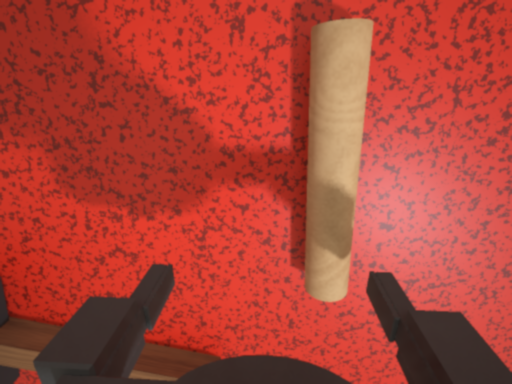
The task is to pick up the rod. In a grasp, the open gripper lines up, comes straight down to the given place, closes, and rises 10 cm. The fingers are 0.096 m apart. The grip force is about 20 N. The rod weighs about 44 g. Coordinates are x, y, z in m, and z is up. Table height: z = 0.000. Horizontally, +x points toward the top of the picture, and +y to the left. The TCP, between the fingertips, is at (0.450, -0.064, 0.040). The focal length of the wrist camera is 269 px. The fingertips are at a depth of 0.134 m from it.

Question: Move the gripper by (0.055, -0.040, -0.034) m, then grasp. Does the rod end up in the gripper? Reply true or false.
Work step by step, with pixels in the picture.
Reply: Open fingertips: (256, 153) and (439, 155)
Their height above the table: 0.007 m
Way in: clear.
The fingers overlap it by 0.019 m from their tips.
Width at the pads: 0.026 m
Once gripped, the pads press on it head-on.
Weight: about 44 g
Center of mass: (332, 179), 0.012 m horizontally from the middle of where it's gripped
The pads can hold that.
Answer: true

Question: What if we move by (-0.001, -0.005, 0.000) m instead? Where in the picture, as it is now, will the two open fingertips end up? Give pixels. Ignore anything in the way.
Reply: (183, 275) and (377, 282)

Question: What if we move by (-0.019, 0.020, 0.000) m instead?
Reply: (142, 301) and (323, 309)
